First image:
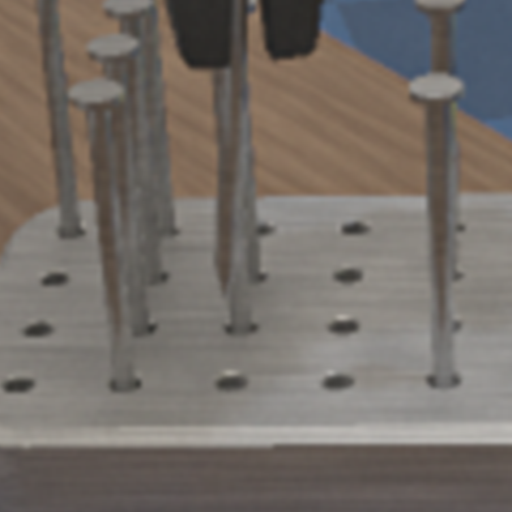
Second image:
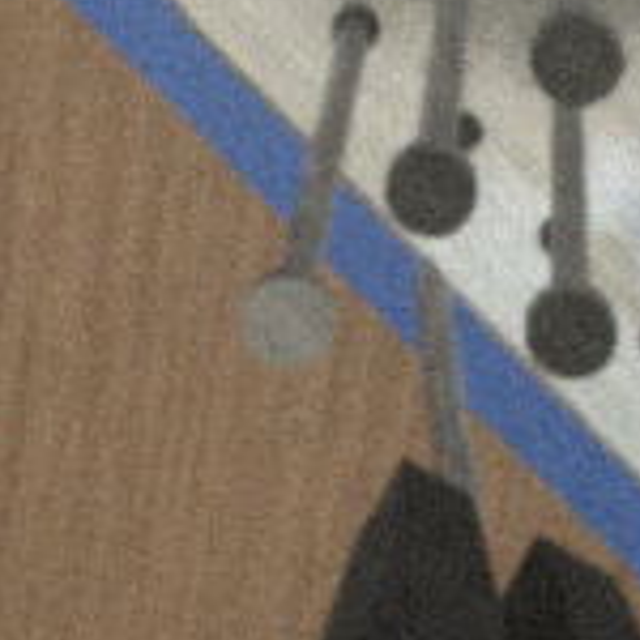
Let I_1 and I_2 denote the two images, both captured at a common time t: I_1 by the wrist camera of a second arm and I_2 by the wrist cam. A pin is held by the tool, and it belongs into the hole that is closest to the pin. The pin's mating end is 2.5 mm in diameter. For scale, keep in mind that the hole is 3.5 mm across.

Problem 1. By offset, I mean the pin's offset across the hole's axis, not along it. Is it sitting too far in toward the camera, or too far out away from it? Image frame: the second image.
Too far out away from it
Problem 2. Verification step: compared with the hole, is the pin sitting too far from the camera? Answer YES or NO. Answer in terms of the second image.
YES
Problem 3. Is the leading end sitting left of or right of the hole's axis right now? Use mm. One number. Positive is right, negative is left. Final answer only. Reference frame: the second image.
-1
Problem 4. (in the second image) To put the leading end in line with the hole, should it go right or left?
right
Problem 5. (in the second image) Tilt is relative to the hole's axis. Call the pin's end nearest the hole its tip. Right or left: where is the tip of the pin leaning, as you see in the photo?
left
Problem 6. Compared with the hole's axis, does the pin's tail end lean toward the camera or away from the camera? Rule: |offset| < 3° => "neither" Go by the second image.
neither
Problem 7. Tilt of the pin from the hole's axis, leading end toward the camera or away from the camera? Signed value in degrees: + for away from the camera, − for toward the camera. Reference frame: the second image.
2
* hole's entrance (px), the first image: (230, 381)
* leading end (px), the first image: (224, 296)
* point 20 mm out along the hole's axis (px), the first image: (218, 219)
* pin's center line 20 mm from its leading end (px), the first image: (231, 117)
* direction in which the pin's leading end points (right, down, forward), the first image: [-0.07, 0.94, 0.33]
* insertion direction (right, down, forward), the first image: [0.03, 0.90, 0.44]
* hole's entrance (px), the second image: (459, 133)
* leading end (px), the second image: (426, 255)
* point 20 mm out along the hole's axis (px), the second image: (443, 297)
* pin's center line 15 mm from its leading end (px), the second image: (445, 398)
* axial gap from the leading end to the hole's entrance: 12 mm
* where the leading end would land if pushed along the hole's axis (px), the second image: (437, 159)
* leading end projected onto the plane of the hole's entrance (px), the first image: (231, 394)
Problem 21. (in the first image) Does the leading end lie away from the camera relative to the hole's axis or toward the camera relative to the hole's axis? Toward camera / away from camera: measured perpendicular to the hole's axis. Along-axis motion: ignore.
toward
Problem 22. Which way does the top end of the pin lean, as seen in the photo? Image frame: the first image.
Right
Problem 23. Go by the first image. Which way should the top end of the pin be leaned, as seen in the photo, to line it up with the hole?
Left
